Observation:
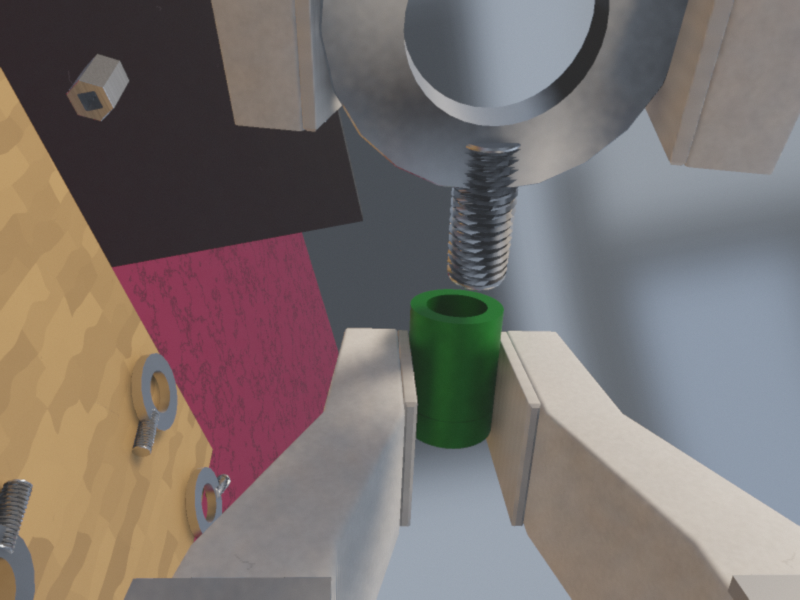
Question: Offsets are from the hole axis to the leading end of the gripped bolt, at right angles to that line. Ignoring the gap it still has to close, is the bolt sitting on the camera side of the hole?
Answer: Yes
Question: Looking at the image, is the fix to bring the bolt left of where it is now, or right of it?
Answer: The fix is to bring it left.
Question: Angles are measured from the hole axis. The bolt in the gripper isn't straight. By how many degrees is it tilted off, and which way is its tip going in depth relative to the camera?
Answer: 19.4°, tip away from the camera
